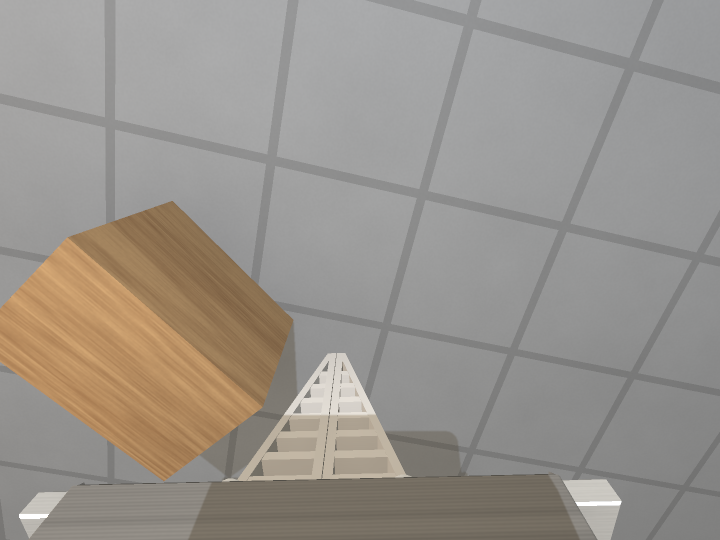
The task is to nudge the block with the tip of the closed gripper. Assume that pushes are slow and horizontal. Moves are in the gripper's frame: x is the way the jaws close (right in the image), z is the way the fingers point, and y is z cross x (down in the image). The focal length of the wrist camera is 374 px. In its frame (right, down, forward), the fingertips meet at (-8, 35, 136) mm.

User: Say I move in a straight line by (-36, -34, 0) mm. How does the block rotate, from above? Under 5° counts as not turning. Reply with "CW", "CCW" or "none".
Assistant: CCW
